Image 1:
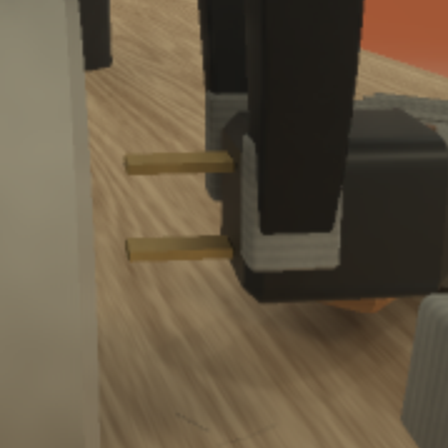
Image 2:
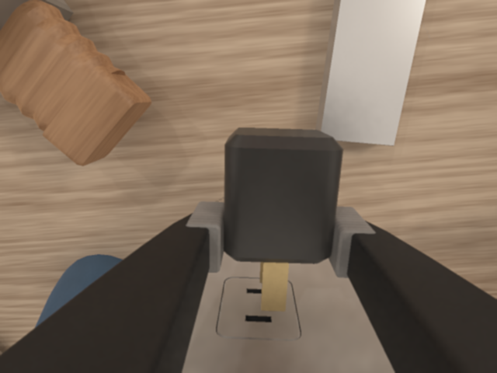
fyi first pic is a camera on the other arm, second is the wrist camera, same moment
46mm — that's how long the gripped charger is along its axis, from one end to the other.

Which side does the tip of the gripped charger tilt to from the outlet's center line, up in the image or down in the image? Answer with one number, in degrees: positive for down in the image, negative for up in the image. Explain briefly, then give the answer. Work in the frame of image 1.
Tip at [125, 207]
30 mm back along its center line: [330, 201]
If it were straight, that would be at [330, 199]
The difference has a component of 2.0 px down in the image
At about 6.92 px/mm, that's 2.0 / 6.92 = 0.3 mm
Its back end leans asin(0.3 / 30) = 1° that way, so its tip points up in the image
So: -1
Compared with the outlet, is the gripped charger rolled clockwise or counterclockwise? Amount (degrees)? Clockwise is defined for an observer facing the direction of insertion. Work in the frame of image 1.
1° counterclockwise
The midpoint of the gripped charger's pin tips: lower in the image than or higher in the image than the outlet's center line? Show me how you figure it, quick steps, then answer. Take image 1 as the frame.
Tip at [125, 207], outlet at [85, 227]
Gap along the axis ≈ 5.8 mm
Pushed straight in, it lands at [84, 209]
Its miss has a component of 17.5 px up in the image
Scale that way ≈ 6.93 px/mm
Offset = 17.5 / 6.93 = 2.5 mm
So: higher
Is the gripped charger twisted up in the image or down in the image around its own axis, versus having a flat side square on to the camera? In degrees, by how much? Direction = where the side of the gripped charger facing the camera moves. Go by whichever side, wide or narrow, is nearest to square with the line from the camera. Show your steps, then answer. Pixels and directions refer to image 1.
Across its tip, its midline runs from [124, 159] to [126, 255]
Square to the camera, that would run from [123, 158] to [126, 257]
So it's rolled about 17° down in the image
So: 17° down
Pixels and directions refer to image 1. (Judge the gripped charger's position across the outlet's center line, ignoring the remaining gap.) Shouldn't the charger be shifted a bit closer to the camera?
No
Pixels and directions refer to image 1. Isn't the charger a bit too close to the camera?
Yes
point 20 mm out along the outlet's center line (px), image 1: [220, 221]
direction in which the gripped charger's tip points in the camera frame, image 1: [-1.00, 0.03, 0.06]
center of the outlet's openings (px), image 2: [258, 304]
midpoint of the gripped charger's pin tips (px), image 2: [271, 295]
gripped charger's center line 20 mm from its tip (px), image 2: [275, 229]
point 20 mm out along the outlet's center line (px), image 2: [261, 243]
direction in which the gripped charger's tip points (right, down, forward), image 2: [-0.03, 0.96, 0.27]
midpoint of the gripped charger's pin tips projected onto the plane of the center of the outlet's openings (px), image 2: [270, 312]
